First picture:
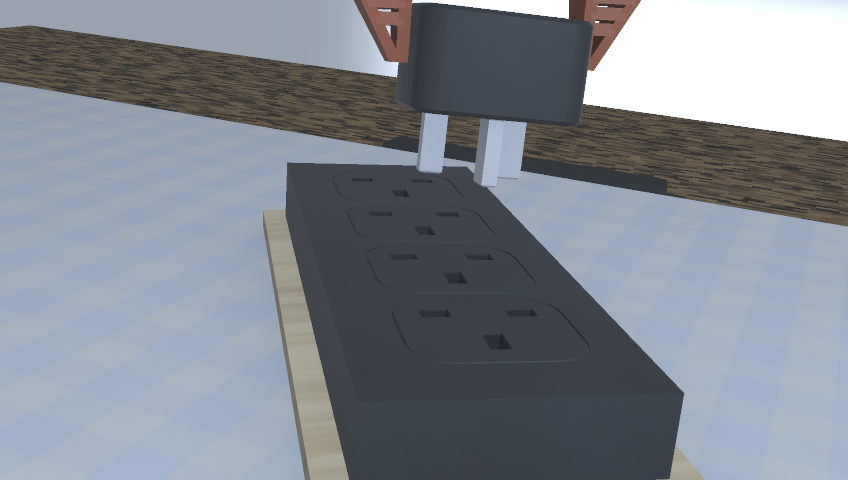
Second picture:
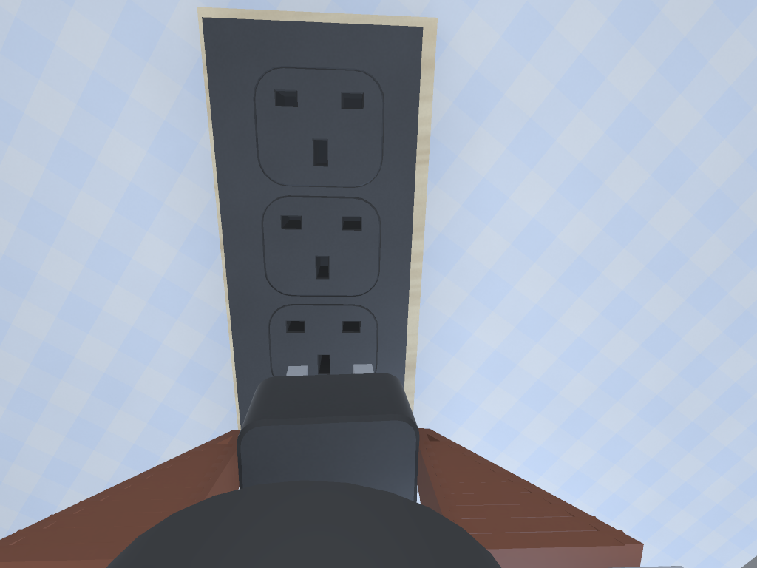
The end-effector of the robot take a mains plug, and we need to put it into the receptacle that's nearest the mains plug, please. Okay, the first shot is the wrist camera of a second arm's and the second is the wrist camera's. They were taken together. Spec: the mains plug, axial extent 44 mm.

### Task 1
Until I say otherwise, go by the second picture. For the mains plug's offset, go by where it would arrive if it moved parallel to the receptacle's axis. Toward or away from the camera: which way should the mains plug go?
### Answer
Toward the camera

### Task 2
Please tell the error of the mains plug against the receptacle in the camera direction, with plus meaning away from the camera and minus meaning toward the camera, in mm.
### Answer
+4.1 mm

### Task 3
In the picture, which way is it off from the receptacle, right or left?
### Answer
right

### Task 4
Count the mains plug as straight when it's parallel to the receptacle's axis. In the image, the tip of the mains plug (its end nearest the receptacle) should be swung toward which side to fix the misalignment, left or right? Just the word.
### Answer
right

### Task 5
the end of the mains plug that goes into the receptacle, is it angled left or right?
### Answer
left

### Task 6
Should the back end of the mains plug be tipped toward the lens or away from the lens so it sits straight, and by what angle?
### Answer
Away from the lens, 6.7°

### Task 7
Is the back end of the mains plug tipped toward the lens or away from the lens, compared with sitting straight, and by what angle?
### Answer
Toward the lens, 6.7°
